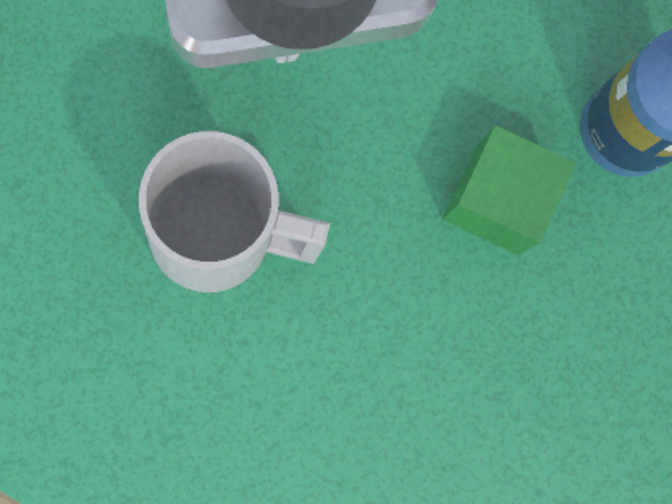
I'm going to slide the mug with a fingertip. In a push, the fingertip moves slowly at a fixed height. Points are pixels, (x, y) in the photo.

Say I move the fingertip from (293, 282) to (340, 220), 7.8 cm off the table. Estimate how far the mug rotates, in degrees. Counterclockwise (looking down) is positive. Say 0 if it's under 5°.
18

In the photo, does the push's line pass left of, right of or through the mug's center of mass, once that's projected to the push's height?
Right of it

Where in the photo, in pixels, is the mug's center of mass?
(220, 222)

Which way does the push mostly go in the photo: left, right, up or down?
up
